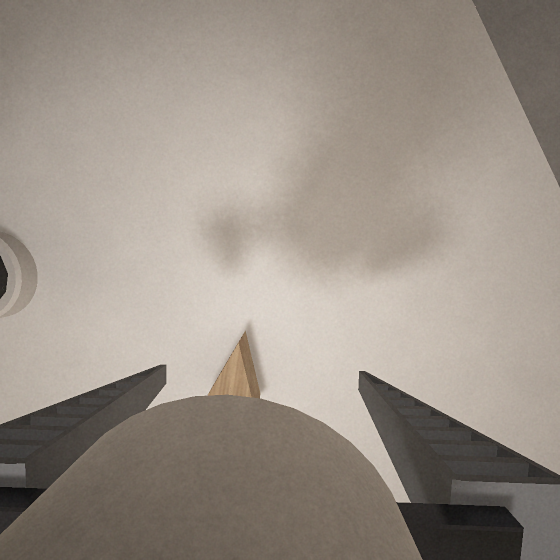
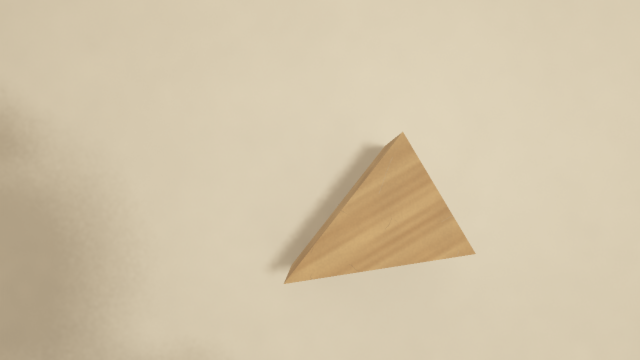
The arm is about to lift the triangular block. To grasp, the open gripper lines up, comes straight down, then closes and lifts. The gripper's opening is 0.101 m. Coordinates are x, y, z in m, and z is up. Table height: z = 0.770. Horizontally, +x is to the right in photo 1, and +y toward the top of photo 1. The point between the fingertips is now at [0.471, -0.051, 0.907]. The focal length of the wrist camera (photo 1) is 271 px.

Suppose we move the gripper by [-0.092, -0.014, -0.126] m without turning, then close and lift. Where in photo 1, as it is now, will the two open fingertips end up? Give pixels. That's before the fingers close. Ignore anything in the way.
[130, 332] and [231, 336]

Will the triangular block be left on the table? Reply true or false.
true

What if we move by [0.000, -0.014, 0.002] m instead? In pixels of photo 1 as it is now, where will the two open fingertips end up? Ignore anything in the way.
[165, 402] and [358, 408]

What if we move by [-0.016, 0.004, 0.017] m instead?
[115, 380] and [333, 387]

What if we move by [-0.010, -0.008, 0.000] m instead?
[148, 388] and [338, 395]

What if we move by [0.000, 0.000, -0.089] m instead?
[211, 329] and [330, 333]

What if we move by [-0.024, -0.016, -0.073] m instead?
[176, 354] and [302, 358]

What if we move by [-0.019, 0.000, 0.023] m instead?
[100, 396] and [329, 403]

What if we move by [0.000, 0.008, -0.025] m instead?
[183, 343] and [347, 348]

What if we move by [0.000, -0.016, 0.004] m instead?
[164, 407] and [359, 413]
